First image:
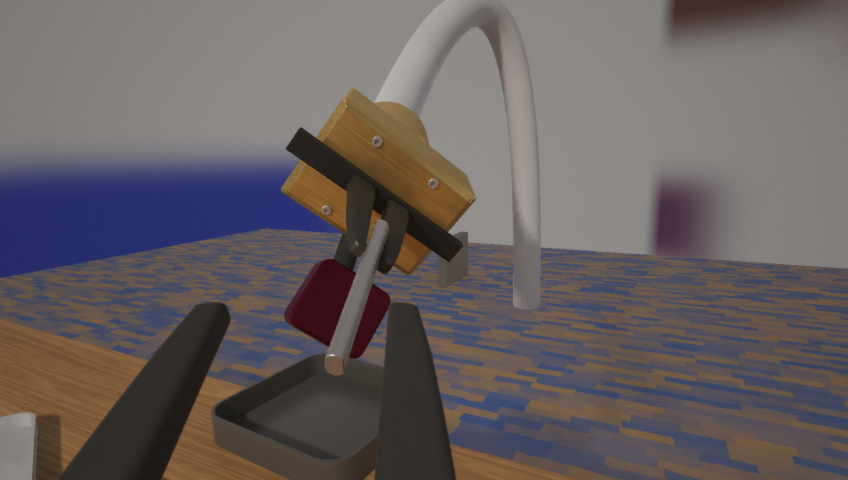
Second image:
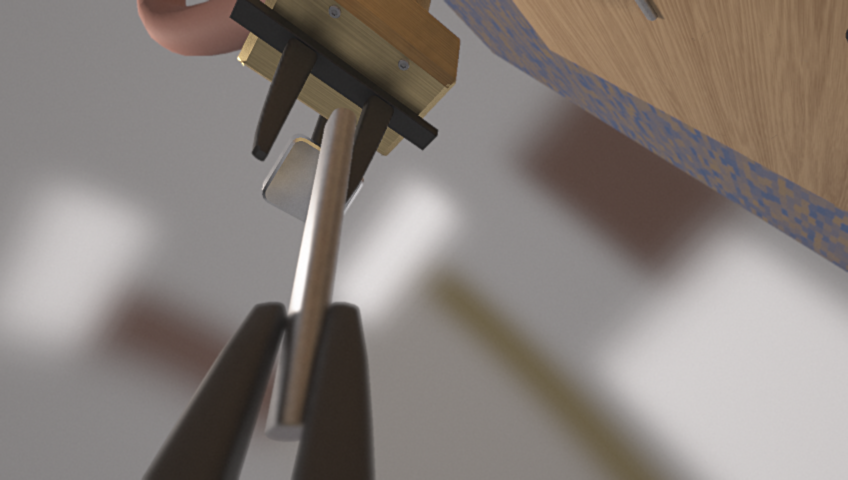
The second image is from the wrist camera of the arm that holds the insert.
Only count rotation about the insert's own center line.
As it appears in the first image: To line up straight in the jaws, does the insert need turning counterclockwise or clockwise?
Clockwise

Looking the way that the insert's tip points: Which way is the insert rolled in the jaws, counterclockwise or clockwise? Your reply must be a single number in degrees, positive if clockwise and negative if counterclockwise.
31.7
